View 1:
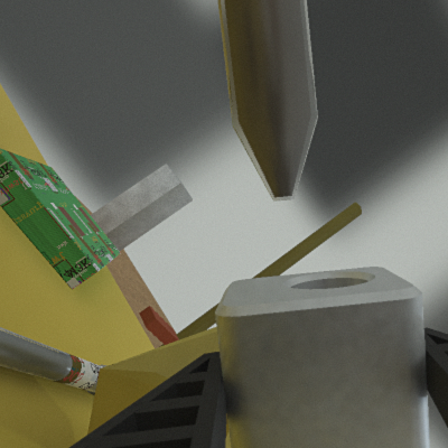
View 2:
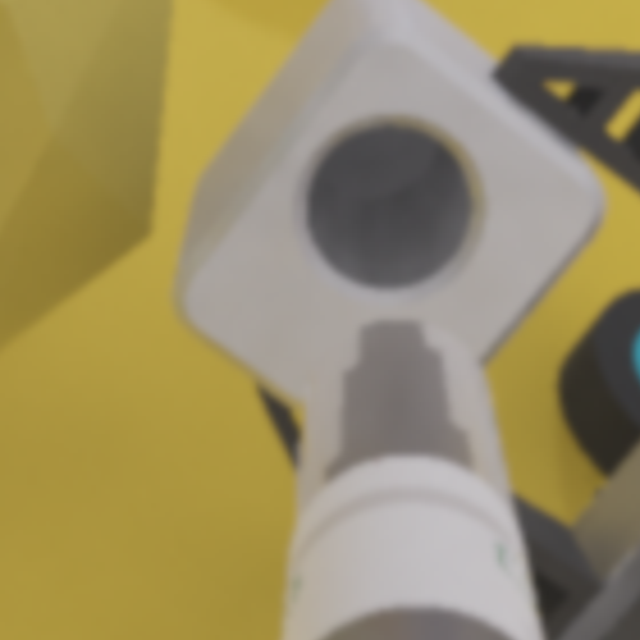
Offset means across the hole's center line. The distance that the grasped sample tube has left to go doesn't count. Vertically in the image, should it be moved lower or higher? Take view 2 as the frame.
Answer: Higher
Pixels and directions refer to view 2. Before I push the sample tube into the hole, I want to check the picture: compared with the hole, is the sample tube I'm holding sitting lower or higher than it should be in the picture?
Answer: lower
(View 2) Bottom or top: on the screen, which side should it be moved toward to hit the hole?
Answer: top
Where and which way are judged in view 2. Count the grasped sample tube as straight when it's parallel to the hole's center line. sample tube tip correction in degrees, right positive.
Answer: -2
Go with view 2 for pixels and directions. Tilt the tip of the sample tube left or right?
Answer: Left
